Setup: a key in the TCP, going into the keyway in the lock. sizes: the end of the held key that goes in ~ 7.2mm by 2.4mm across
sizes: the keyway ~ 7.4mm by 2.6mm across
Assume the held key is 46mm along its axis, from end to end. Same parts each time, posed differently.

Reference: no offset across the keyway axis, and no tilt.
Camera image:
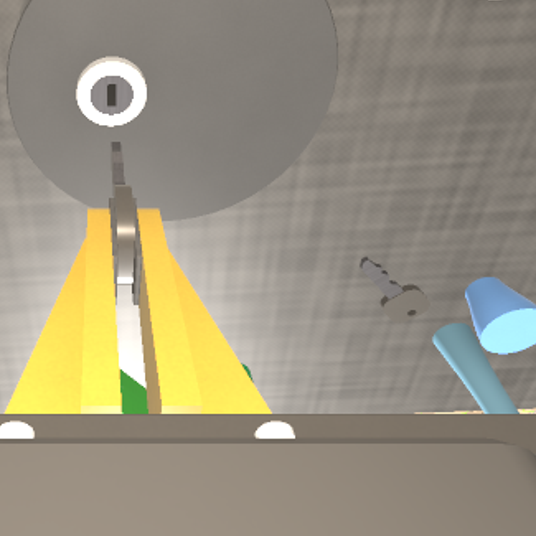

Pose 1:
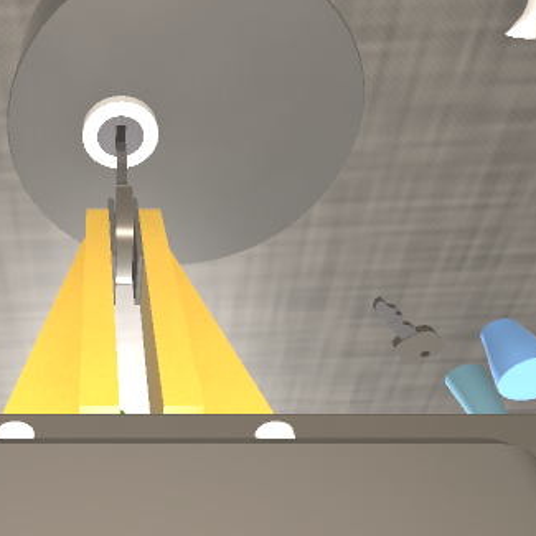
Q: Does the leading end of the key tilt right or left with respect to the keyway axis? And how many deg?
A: 2° right
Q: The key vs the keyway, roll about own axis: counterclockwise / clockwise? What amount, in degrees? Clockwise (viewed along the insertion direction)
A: 1° counterclockwise
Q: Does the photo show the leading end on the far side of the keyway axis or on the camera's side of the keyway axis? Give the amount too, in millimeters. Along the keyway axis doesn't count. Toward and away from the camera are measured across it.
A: 3.7 mm to the camera's side
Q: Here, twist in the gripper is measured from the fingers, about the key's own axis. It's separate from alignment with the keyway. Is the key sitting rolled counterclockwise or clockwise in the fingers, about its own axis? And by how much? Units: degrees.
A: 0°
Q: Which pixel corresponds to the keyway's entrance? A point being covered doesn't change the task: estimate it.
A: (120, 136)

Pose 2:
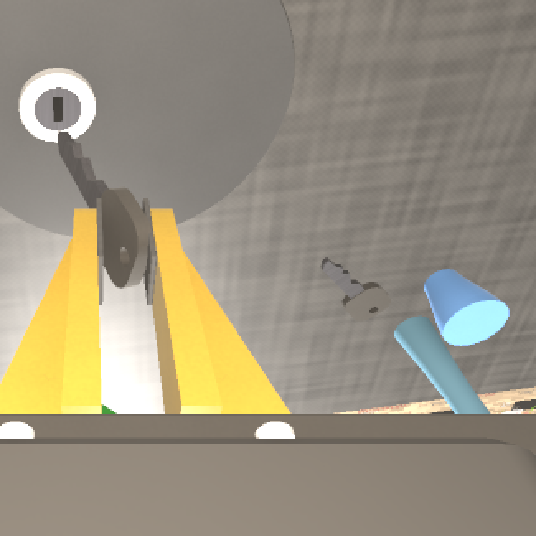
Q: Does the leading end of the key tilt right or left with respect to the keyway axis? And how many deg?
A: 15° left
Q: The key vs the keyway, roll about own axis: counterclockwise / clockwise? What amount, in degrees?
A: 10° clockwise
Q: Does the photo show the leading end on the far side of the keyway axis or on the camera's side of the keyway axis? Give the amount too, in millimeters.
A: 1.3 mm to the camera's side
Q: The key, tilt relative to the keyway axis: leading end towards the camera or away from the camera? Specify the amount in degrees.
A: 11° towards
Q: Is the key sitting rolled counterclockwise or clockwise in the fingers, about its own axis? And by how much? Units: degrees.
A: 12° clockwise
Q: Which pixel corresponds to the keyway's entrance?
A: (57, 109)

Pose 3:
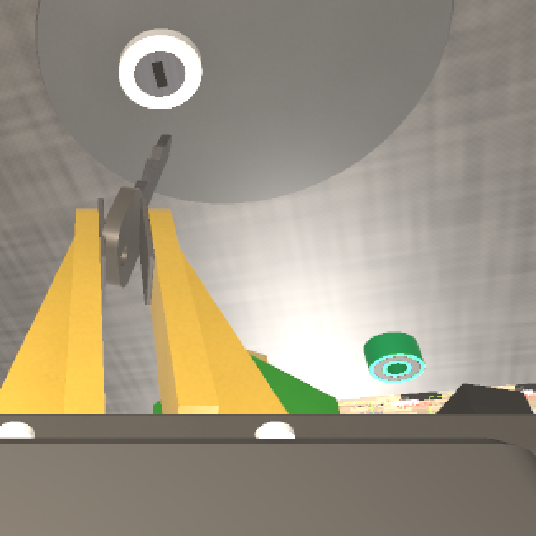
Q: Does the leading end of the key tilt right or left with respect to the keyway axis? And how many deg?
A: 13° right
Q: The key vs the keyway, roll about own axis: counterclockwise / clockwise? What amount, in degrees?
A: 11° clockwise
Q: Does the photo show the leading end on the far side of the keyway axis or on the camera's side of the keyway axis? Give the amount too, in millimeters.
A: 12.0 mm to the far side
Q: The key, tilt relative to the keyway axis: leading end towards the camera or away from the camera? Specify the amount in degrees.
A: 0°
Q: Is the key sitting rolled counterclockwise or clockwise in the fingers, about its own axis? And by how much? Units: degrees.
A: 6° counterclockwise
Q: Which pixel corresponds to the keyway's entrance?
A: (159, 74)

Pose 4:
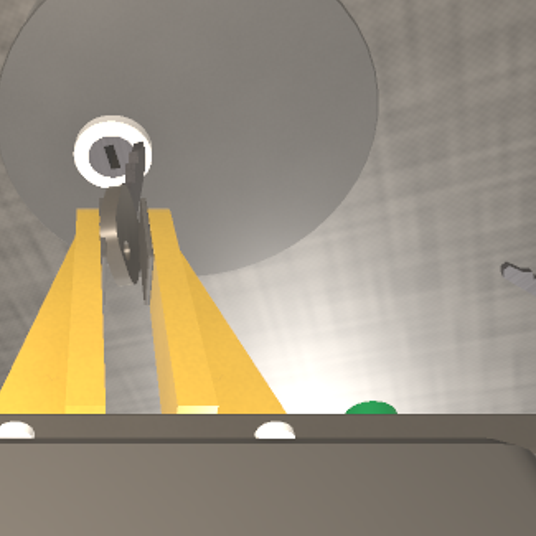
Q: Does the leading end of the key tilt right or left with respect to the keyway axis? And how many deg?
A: 4° right
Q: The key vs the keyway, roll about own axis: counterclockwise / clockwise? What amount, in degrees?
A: 1° clockwise
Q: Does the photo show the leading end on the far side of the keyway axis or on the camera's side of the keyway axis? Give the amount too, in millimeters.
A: 6.0 mm to the camera's side
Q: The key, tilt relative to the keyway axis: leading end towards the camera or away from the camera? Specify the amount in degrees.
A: 1° towards
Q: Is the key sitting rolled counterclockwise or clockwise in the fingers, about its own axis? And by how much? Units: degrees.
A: 17° counterclockwise
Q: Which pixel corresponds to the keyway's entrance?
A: (112, 157)

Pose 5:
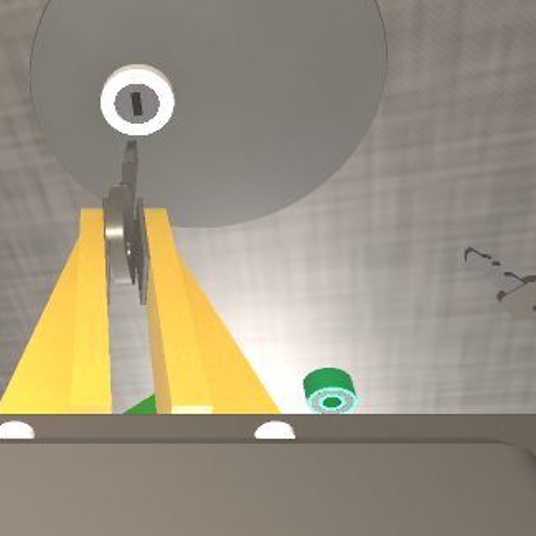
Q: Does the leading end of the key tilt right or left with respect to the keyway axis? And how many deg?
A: 0°
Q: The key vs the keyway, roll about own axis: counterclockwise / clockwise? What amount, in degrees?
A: 0°
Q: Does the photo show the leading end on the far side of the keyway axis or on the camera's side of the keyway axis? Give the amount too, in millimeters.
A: 0.1 mm to the far side
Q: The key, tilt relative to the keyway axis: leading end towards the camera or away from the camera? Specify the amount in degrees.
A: 0°
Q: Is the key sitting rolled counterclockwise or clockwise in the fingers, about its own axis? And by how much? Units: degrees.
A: 11° counterclockwise
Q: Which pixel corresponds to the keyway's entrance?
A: (136, 104)

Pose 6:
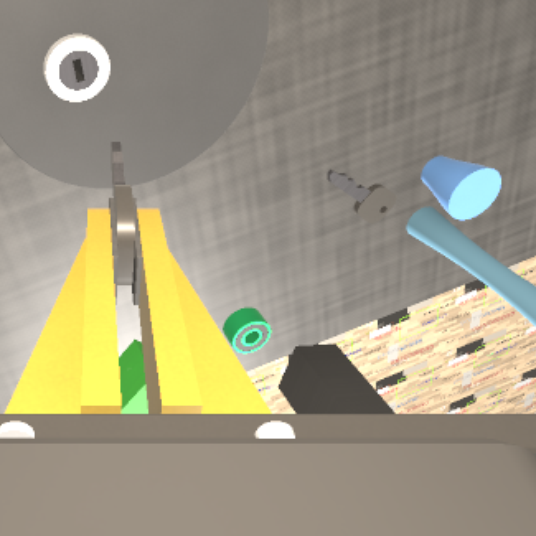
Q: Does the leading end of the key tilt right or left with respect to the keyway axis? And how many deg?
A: 14° right
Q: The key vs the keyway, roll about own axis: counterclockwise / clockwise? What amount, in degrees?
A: 10° clockwise
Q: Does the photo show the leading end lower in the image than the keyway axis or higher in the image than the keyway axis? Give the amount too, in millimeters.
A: 5.6 mm lower
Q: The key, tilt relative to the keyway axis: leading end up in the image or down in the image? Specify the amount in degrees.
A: 5° up
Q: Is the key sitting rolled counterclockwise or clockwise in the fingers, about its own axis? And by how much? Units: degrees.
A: 0°
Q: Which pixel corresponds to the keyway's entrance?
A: (78, 70)
